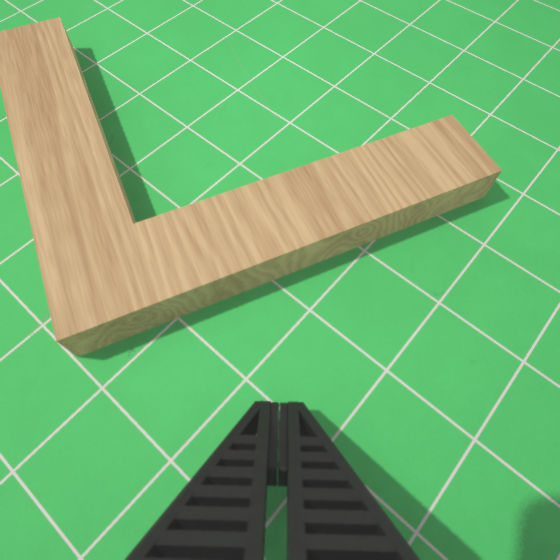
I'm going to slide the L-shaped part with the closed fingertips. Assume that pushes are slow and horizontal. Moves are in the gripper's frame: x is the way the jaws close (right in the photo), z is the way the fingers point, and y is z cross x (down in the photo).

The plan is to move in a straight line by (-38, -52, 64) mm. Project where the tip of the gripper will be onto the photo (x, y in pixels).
(179, 173)

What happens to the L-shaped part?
It slides along with almost no turn.

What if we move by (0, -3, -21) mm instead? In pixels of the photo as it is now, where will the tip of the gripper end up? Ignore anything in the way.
(277, 464)

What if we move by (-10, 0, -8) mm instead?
(237, 430)

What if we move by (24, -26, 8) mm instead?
(372, 314)
